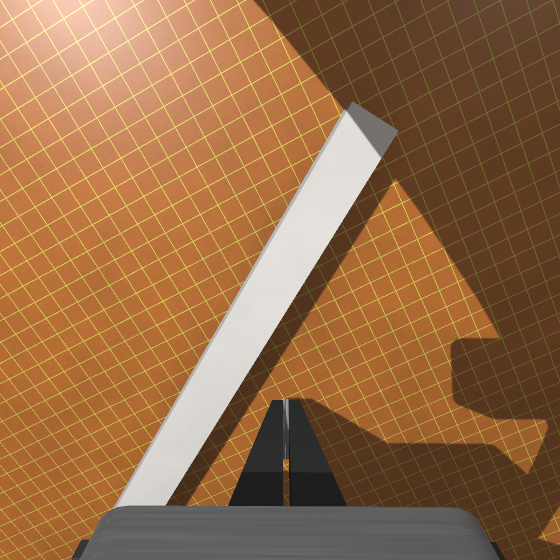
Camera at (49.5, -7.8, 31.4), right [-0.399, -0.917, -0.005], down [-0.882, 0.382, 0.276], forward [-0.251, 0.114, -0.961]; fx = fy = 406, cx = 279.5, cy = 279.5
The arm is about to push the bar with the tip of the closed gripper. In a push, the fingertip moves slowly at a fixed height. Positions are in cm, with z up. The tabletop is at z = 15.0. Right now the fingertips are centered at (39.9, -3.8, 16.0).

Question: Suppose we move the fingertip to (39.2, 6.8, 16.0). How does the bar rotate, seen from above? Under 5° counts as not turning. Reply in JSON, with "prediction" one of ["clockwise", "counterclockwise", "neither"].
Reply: {"prediction": "clockwise"}

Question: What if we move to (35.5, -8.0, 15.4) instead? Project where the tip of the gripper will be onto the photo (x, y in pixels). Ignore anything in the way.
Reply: (404, 449)
